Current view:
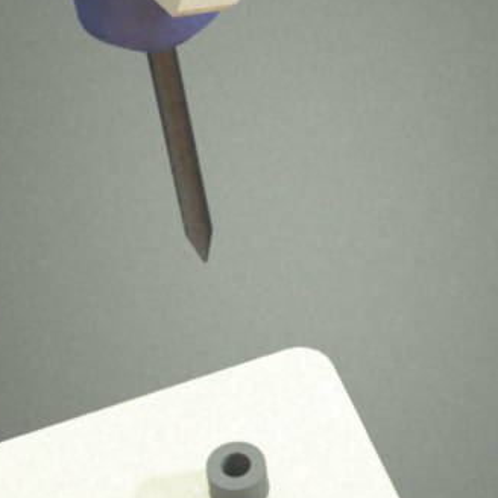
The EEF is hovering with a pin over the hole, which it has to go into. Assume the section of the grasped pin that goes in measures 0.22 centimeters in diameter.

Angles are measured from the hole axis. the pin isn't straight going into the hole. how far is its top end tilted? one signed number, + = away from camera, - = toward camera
+4°
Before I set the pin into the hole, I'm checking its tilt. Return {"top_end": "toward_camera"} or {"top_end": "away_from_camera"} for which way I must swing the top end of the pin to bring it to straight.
{"top_end": "toward_camera"}
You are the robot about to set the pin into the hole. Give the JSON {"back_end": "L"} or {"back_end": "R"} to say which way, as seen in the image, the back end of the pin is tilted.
{"back_end": "L"}
